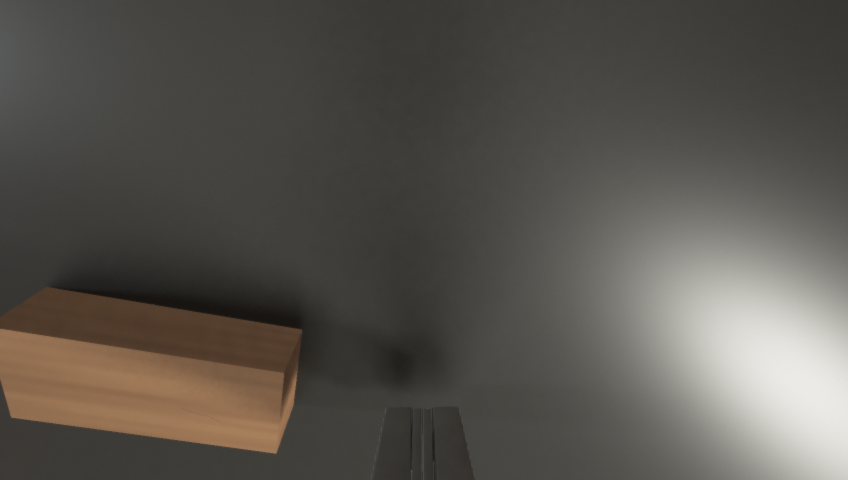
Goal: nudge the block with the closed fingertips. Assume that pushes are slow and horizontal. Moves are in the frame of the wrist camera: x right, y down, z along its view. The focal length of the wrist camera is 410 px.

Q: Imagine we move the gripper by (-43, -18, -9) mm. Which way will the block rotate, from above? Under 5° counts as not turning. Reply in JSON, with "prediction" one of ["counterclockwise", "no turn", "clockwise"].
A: {"prediction": "counterclockwise"}
